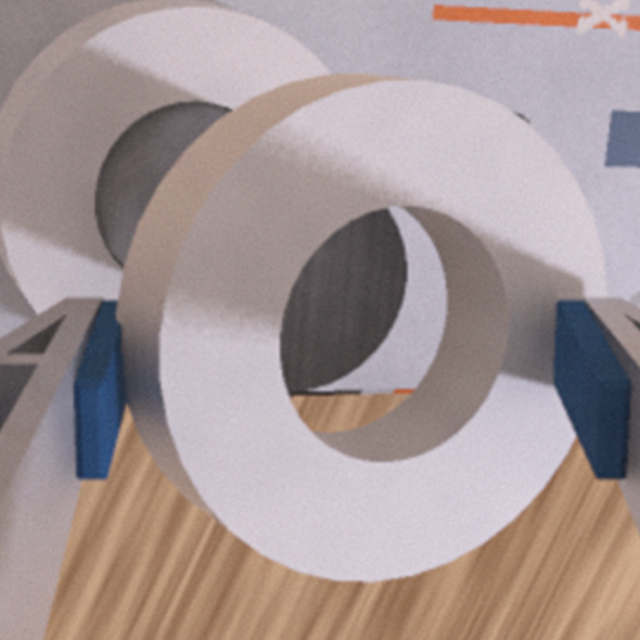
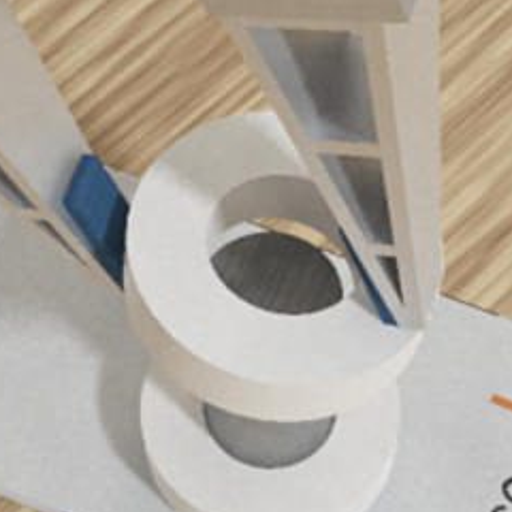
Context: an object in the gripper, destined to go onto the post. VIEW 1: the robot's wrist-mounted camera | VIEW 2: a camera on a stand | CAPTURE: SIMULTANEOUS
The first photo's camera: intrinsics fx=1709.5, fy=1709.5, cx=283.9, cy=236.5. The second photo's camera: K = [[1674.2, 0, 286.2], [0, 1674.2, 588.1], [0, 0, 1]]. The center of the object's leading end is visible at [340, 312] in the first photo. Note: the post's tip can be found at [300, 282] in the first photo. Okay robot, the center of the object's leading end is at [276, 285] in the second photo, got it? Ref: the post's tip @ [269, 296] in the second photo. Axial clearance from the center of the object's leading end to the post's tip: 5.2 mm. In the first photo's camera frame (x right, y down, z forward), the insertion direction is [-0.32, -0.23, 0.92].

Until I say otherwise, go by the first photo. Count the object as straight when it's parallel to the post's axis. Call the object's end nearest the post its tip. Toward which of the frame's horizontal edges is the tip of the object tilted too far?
Toward the bottom edge
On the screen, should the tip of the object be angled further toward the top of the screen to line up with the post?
Yes
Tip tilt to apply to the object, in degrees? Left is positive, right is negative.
-6°
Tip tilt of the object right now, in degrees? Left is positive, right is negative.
+6°
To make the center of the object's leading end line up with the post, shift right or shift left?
left
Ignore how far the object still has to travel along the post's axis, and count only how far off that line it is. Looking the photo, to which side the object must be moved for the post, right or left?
Left
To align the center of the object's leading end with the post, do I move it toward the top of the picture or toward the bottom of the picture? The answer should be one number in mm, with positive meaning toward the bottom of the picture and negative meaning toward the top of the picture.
-1.1
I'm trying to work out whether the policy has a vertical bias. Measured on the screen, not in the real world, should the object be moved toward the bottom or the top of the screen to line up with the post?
Top
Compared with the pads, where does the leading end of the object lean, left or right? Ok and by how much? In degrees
25 degrees left
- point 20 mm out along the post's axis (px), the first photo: [402, 359]
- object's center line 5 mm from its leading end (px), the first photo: [372, 325]
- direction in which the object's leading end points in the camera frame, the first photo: [-0.43, -0.14, 0.89]
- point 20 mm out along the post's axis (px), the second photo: [268, 205]
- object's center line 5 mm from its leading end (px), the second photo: [282, 262]
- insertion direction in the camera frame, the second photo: [-0.01, 0.33, 0.95]
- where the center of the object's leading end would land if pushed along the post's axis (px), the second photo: [276, 307]
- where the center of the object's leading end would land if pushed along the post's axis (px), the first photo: [316, 294]
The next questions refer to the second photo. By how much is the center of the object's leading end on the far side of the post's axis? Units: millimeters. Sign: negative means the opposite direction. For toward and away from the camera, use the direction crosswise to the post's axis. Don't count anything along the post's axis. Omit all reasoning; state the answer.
-1.4
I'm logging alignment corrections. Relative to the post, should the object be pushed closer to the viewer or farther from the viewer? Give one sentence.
It should be pushed farther from the viewer.
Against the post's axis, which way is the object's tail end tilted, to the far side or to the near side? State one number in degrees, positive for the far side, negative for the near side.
+2
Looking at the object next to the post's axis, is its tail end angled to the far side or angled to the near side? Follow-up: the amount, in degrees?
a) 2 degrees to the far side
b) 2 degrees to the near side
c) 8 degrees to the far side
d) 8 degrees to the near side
a
